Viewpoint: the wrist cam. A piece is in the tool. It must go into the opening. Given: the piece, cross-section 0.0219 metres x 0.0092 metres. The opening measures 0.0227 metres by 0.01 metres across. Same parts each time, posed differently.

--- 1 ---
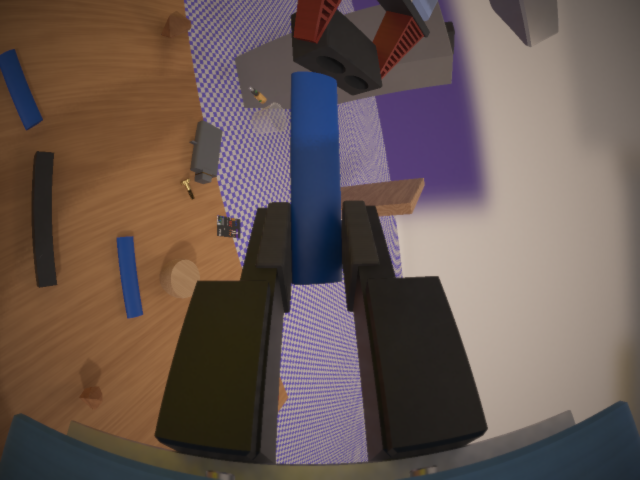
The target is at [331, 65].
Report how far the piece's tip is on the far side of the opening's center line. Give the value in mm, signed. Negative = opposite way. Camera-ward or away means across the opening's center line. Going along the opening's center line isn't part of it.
-12

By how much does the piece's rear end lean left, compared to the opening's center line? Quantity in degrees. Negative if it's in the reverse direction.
3

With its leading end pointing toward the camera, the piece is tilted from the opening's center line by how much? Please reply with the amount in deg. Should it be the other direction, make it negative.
-4

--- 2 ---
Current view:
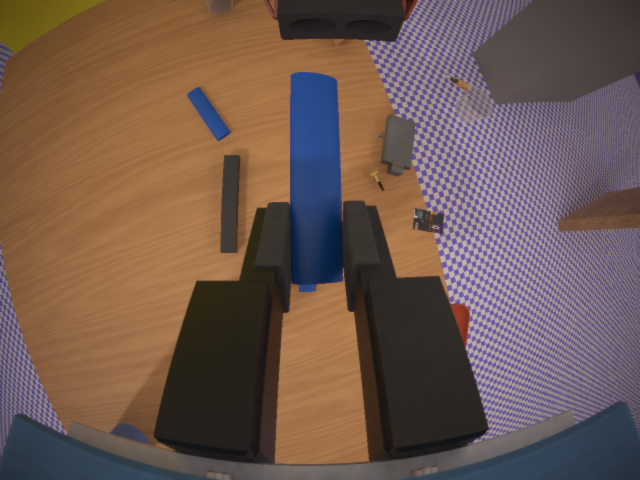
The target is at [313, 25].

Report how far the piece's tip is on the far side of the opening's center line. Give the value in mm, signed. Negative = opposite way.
5

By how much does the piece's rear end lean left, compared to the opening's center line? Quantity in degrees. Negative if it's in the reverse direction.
0

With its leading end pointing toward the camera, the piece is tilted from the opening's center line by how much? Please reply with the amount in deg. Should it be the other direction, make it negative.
0

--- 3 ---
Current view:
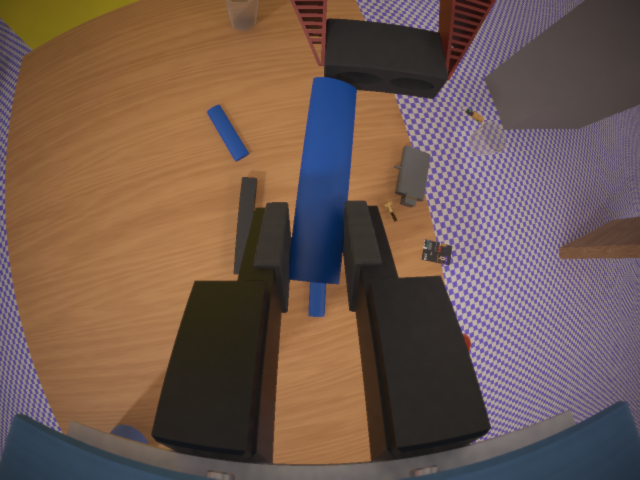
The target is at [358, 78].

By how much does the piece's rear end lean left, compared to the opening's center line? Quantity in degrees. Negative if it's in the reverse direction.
4

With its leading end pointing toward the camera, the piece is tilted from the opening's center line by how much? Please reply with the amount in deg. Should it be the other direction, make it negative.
-3

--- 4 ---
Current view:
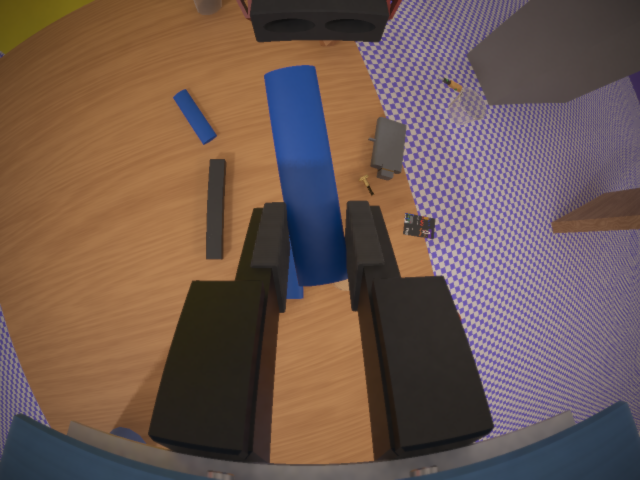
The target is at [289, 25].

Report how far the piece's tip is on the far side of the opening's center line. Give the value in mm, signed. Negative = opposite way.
4

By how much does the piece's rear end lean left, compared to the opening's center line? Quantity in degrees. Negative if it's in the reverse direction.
-9

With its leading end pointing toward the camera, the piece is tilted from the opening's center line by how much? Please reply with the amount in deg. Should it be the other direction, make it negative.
7

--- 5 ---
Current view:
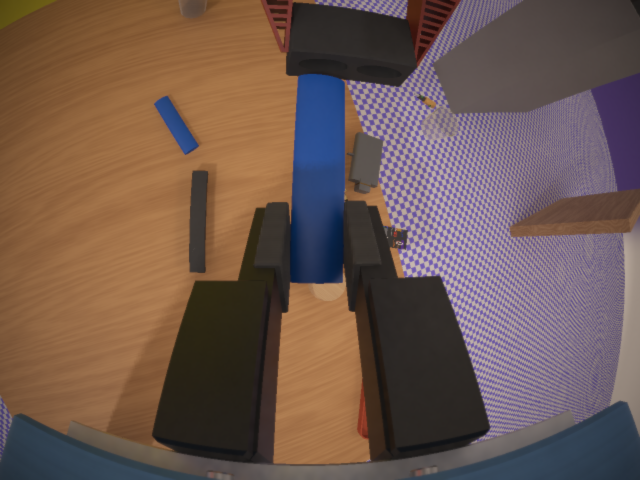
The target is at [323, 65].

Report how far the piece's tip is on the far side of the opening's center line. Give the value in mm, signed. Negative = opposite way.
4

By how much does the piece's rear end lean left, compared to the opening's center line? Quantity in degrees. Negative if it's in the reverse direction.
2

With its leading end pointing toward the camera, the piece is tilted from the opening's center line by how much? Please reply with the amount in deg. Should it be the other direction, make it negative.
-2

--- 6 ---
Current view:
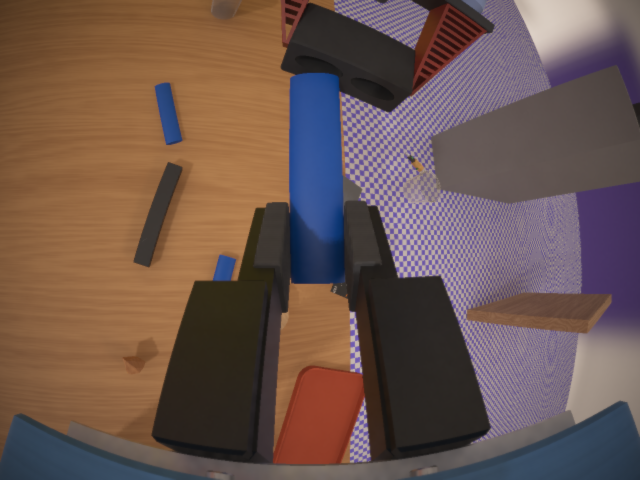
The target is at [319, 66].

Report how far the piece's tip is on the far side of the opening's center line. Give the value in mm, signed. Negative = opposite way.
5

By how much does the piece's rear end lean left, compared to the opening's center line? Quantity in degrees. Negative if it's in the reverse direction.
-16

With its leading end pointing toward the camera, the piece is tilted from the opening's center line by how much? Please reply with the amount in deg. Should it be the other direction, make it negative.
7

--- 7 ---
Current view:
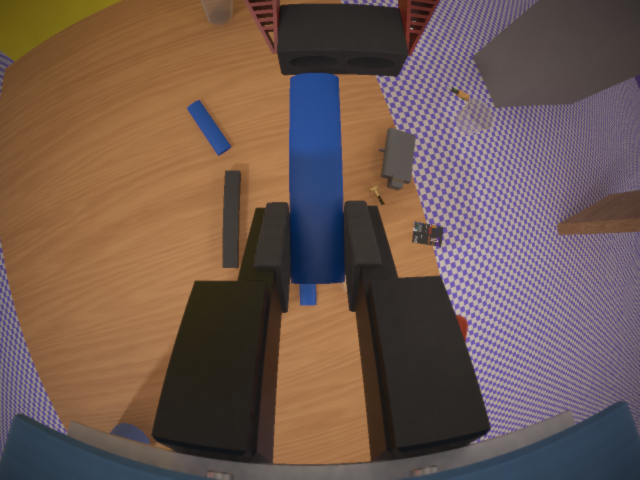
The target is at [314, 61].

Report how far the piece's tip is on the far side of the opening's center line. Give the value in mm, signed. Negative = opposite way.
0

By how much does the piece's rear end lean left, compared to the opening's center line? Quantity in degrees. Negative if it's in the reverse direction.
0

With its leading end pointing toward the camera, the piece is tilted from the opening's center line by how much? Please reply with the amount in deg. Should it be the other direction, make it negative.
0

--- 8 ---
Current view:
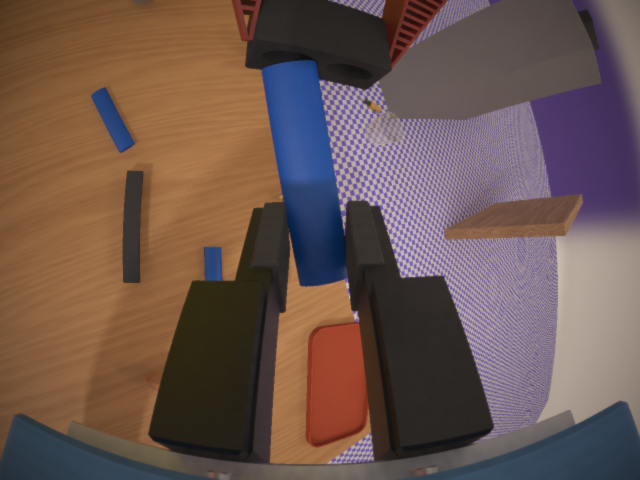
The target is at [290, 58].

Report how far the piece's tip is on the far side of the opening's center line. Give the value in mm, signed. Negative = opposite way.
2

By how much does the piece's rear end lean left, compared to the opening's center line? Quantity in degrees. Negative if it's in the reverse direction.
-10

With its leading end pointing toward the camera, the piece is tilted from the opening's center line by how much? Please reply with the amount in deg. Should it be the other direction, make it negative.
14
